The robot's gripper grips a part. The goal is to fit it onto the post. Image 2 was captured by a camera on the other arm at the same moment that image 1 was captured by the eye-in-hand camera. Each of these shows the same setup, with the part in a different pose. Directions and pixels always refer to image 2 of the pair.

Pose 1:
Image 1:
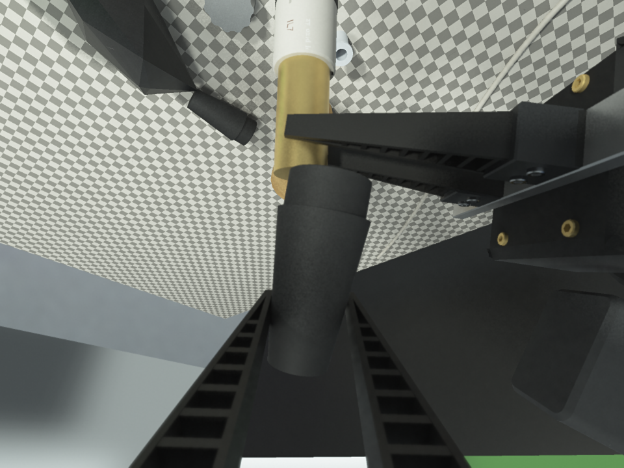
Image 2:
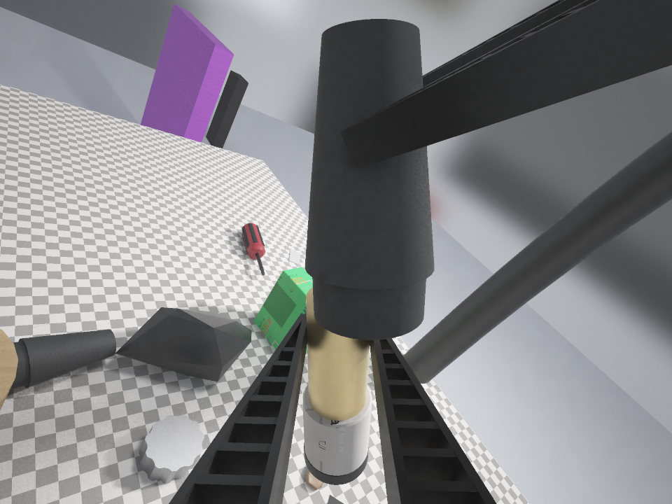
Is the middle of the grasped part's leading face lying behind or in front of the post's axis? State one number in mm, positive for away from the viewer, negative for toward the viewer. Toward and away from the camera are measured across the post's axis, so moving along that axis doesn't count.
-10

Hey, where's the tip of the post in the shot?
[339, 297]

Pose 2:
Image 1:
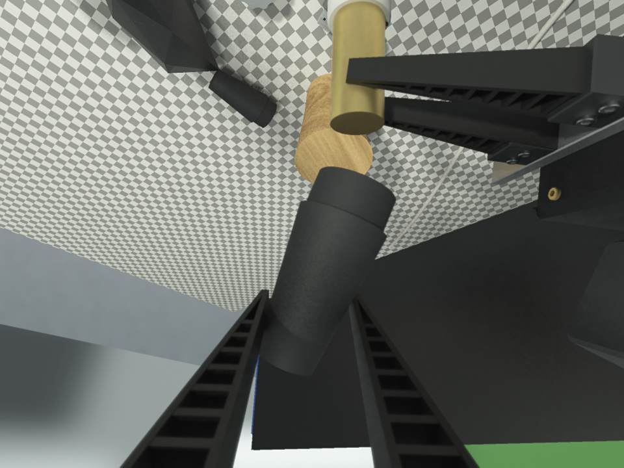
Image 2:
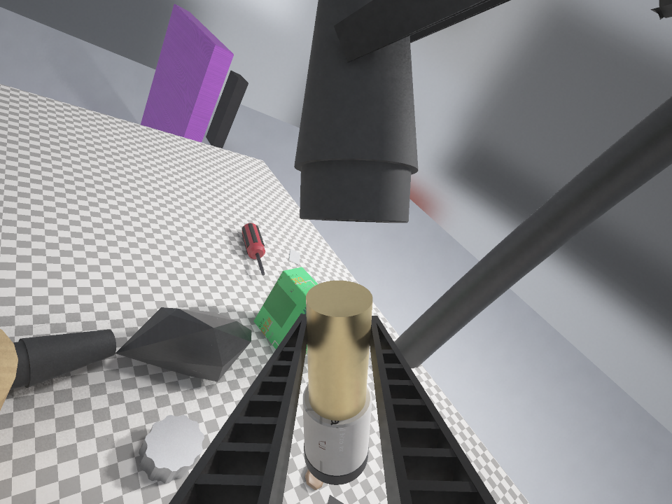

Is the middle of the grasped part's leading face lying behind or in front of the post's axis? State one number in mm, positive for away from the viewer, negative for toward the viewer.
0

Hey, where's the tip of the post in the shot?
[339, 297]

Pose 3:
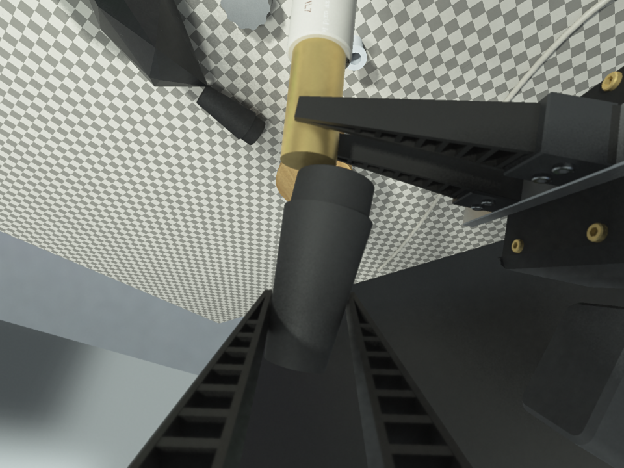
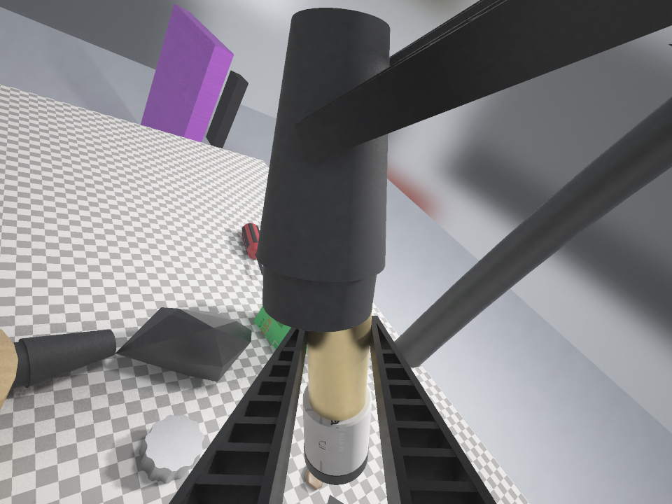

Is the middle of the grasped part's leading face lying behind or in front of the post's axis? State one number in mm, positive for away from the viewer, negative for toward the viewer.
-9

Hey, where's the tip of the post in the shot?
[339, 297]

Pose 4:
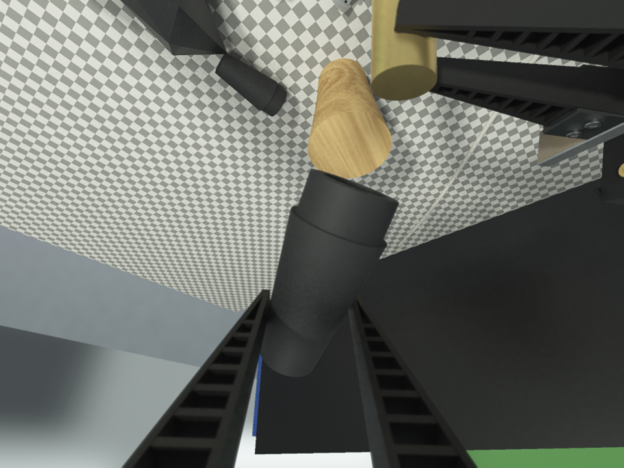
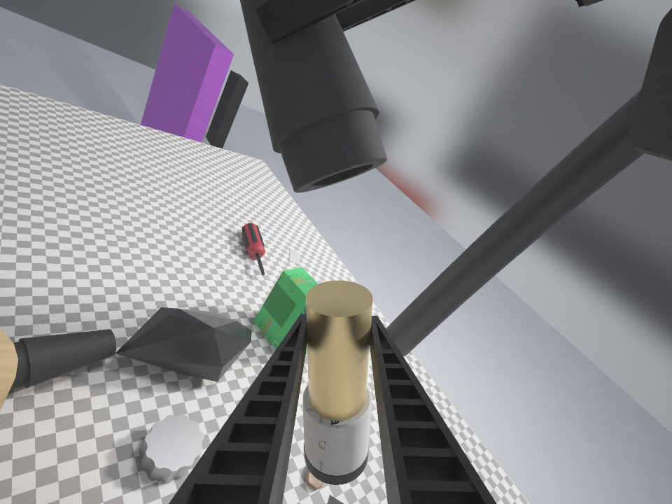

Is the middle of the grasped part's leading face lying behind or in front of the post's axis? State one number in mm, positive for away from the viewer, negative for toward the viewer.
13

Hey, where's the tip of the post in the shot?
[339, 297]

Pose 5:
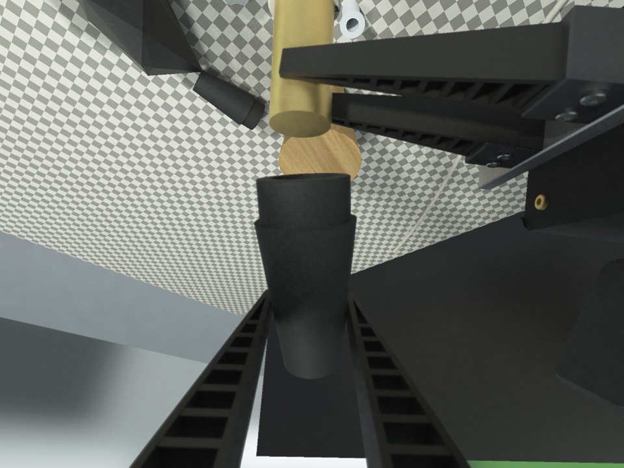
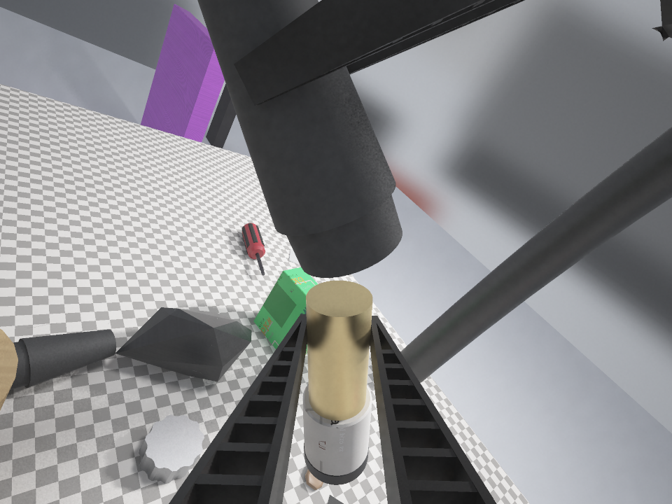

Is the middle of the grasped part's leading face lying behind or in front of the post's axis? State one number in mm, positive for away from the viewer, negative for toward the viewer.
-2

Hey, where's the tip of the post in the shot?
[339, 297]
